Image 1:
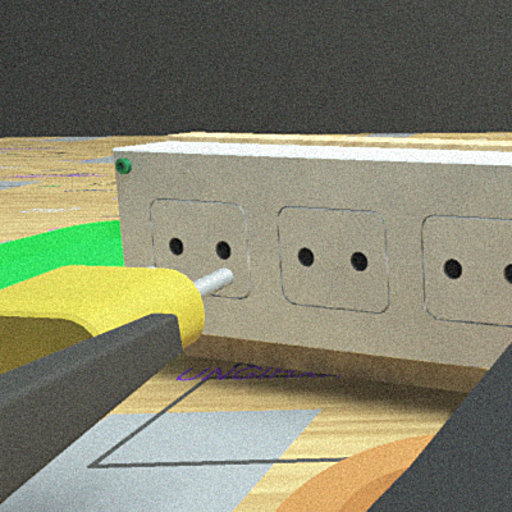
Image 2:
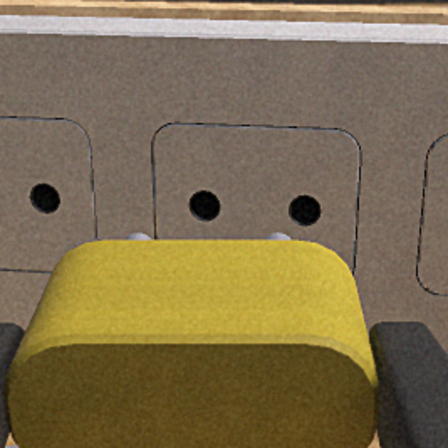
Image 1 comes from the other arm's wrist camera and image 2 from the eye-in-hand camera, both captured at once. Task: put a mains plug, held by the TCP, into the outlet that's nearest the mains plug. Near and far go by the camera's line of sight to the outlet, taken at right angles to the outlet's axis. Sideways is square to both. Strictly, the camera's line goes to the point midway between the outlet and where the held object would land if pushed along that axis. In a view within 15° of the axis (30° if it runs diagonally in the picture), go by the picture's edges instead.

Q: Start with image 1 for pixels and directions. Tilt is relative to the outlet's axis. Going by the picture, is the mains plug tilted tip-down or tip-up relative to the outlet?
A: tip-up
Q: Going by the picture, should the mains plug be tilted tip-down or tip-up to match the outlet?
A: tip-down
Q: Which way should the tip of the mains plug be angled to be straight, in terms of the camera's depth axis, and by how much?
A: Toward the camera, 6°
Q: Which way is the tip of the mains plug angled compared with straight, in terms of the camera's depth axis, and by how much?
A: Away from the camera, 6°
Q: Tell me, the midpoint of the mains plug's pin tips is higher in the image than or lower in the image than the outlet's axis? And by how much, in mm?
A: 9 mm higher
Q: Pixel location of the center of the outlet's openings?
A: (332, 259)
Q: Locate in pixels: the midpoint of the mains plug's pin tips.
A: (189, 274)
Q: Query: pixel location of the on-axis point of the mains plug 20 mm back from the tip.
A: (114, 310)
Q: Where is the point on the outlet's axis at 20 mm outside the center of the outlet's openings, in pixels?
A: (280, 279)
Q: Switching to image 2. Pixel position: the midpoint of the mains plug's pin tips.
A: (208, 246)
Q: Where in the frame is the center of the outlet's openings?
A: (254, 208)
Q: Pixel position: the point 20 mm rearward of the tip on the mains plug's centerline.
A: (201, 316)
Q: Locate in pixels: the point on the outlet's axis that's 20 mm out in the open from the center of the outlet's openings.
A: (238, 245)
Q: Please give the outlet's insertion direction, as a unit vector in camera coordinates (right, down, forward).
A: [0.13, -0.41, 0.90]
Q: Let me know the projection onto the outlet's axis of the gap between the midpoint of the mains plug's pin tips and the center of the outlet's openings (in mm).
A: 46
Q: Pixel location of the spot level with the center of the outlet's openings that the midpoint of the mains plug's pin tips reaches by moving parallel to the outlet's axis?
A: (253, 159)
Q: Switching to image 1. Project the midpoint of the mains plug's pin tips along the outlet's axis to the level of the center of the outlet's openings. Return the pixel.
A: (329, 228)
